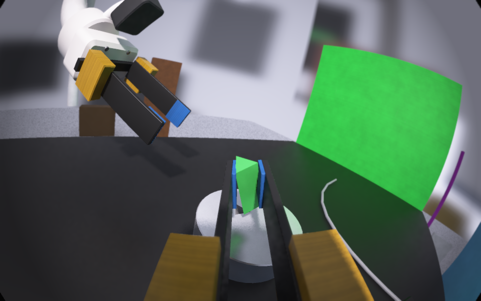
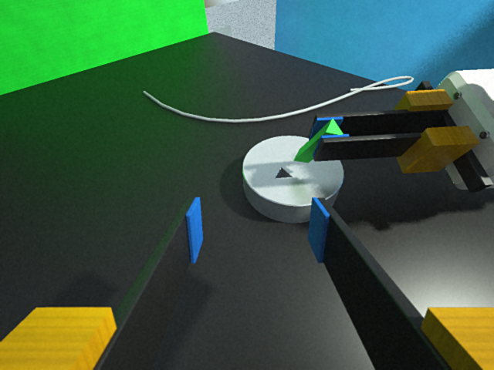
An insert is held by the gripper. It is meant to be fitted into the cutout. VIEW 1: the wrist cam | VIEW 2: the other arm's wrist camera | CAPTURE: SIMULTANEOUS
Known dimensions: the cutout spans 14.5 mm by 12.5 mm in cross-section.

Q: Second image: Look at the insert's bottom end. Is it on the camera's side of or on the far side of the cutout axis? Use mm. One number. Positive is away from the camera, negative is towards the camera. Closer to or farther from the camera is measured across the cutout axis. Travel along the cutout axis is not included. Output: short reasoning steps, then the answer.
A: The second image: tip at (300, 157), cutout at (283, 173)
The first image: tip at (249, 206), cutout at (240, 209)
Let g be the gap along the axis, d the offset away from the second image's camera, and s the offset to the right in the second image
s ≈ 12.1 mm
In the second image it looks 14.5 mm out along the axis: 0.7 g + 0.71 d - 0.03 s = 14.5
In the first image it looks 5.2 mm across the axis (right is positive): 1.0 d - 0.08 s = 5.2
Solving: g = 15.0 mm, d = 6.2 mm
Answer: 6.2
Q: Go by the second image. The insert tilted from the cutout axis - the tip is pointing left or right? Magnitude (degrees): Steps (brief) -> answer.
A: Tip at (300, 157)
30 mm back along its center line: (323, 138)
If it were straight, that would be at (306, 125)
The difference has a component of 18.5 px right
At about 1.47 px/mm, that's 18.5 / 1.47 = 12.6 mm
Its back end leans asin(12.6 / 30) = 25° that way, so its tip points left
Answer: 25° left
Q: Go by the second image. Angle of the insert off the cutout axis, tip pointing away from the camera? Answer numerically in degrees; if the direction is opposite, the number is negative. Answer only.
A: 16
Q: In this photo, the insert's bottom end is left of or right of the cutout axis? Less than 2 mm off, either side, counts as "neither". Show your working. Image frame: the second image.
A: Tip at (300, 157), cutout at (283, 173)
Gap along the axis ≈ 14.9 mm
Pushed straight in, it lands at (298, 170)
Its miss has a component of 14.3 px right
Scale that way ≈ 1.19 px/mm
Offset = 14.3 / 1.19 = 12.0 mm
Answer: Right
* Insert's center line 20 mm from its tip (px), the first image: (246, 188)
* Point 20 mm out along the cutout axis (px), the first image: (247, 190)
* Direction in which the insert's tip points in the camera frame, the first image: [0.12, 0.78, 0.62]
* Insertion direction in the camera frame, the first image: [-0.25, 0.92, 0.31]
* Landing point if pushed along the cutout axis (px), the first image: (244, 221)
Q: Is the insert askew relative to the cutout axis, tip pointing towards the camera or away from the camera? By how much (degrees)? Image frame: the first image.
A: 25° away
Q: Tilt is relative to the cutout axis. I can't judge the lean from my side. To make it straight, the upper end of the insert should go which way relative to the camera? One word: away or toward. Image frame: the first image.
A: away
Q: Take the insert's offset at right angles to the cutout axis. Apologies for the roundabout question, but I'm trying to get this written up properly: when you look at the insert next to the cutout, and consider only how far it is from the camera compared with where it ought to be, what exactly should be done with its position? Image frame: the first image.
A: Move it farther from the camera
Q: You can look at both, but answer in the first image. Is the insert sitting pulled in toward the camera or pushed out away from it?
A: Pulled in toward the camera, 12.4 mm.
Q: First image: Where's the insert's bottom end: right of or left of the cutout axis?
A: Right
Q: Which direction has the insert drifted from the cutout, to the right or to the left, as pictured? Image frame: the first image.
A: It has drifted to the right.
